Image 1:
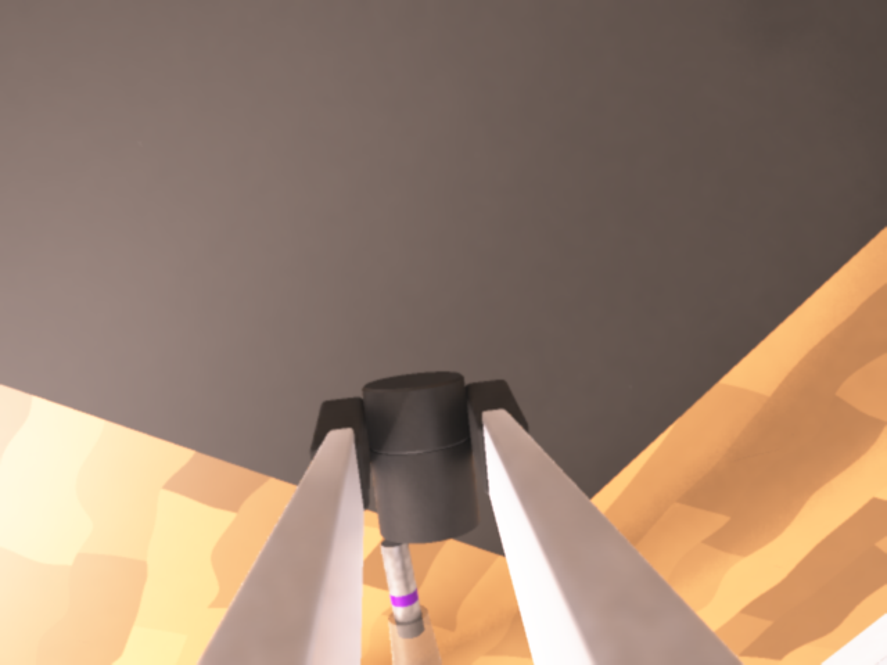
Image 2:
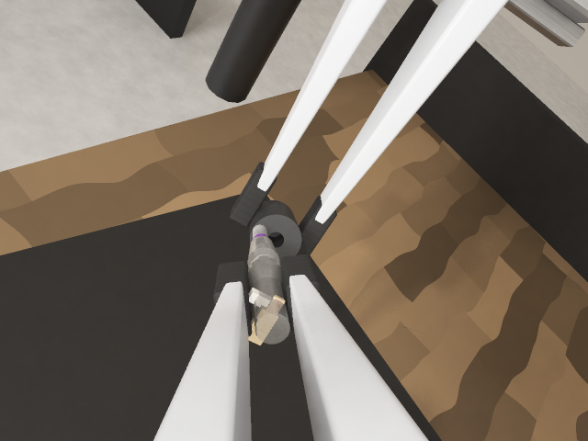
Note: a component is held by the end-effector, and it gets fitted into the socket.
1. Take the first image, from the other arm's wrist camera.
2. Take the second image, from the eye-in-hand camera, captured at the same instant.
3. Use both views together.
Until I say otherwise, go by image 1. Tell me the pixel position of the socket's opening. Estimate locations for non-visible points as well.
[429, 525]
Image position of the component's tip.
[393, 541]
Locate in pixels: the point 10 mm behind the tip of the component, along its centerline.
[404, 598]
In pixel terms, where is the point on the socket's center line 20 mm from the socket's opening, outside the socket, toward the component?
[443, 642]
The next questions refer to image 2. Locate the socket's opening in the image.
[275, 239]
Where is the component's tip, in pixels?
[259, 231]
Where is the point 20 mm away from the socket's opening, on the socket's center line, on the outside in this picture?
[279, 259]
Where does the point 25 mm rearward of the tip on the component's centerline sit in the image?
[263, 262]
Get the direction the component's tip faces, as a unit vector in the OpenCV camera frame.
[-0.11, -0.31, 0.94]
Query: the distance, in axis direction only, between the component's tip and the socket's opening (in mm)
1.8
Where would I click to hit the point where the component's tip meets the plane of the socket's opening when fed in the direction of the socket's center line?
[259, 229]
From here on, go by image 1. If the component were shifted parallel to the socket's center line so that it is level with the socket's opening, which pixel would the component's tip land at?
[392, 530]
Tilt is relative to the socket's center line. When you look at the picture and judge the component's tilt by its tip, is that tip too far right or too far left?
The tip is too far left.
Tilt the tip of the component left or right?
Right
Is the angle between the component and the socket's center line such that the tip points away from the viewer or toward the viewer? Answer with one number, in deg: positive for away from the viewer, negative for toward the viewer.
-4
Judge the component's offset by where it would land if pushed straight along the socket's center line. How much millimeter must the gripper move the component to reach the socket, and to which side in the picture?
6.1 mm to the right
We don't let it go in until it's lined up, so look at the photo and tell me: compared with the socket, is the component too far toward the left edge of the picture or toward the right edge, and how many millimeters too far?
Toward the left edge, 6.1 mm
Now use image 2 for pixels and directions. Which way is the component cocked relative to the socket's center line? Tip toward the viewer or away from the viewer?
toward
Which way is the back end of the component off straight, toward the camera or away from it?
Away from the camera, by 5°.
